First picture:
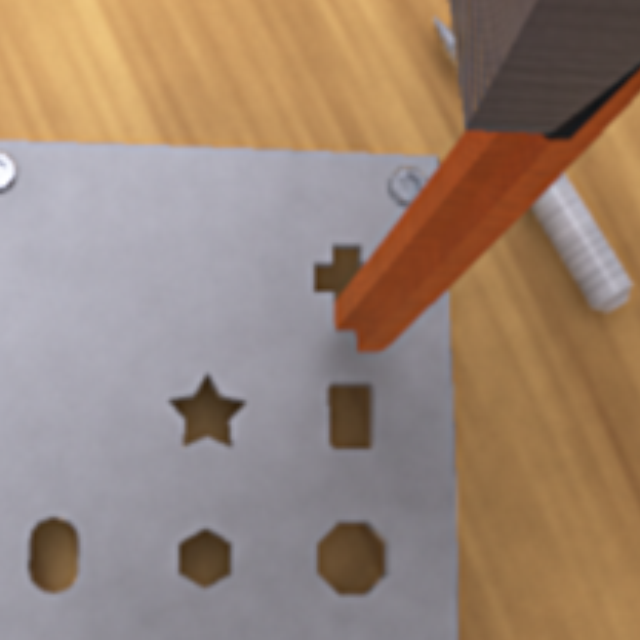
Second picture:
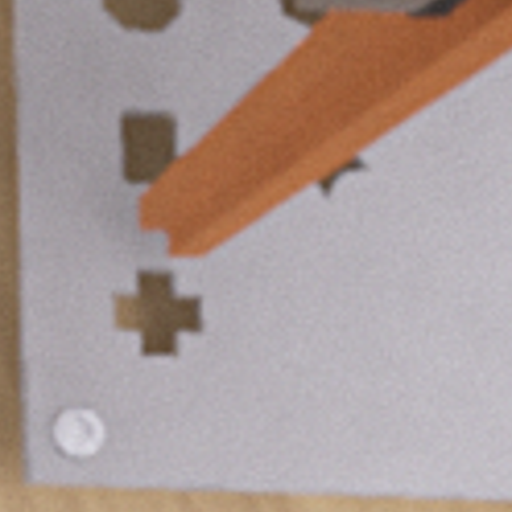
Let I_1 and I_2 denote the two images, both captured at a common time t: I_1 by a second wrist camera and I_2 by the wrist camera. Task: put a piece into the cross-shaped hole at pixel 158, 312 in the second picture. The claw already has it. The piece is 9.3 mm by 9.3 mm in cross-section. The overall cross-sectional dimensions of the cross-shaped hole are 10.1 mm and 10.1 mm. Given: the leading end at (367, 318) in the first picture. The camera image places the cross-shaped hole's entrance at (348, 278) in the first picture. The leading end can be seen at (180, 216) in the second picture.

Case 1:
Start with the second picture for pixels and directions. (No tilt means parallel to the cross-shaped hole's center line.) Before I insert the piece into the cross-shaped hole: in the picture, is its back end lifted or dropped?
Dropped

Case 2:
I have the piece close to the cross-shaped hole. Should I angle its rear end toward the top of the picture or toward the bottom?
Top

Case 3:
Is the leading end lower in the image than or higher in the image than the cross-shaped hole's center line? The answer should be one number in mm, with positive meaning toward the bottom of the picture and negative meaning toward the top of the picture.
-8

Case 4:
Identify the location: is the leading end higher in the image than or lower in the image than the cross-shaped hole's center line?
Higher
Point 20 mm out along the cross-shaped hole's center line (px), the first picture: (384, 235)
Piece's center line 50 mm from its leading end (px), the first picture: (499, 167)
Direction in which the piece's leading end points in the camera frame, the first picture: [-0.01, 0.36, 0.93]
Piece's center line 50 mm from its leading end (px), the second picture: (354, 76)
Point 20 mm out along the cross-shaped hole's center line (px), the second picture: (208, 274)
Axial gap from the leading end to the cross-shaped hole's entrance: 10 mm
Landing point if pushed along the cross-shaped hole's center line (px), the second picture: (156, 239)
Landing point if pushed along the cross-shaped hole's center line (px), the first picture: (348, 336)
